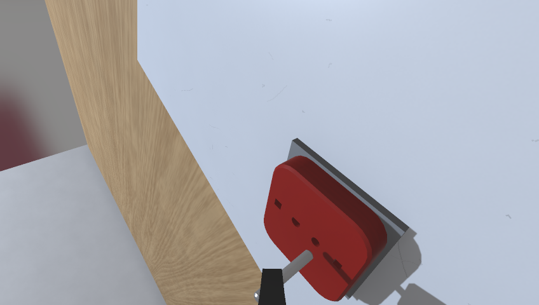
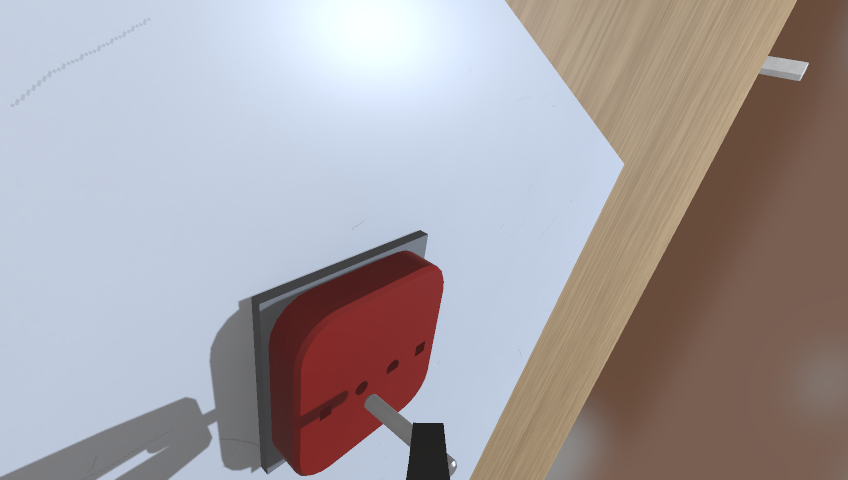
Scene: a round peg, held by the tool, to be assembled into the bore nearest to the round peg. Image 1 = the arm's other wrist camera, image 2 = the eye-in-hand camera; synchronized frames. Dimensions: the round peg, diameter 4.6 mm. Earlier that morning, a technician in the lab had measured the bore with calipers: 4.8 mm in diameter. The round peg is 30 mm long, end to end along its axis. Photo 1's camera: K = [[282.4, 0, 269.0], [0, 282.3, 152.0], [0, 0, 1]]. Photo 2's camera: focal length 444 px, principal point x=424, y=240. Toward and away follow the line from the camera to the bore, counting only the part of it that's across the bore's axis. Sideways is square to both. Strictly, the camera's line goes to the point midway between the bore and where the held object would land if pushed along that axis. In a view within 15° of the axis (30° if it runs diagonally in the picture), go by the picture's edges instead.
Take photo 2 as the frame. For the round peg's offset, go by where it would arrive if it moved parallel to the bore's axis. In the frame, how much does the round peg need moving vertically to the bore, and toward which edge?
0.9 mm, toward the top edge
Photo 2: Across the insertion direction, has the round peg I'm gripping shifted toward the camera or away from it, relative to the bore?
It has shifted toward the camera.
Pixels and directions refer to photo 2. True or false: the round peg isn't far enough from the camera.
True
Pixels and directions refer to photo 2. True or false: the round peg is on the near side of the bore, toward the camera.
True
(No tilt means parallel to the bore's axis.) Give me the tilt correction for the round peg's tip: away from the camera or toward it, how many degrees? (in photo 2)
Toward the camera, 2.2°
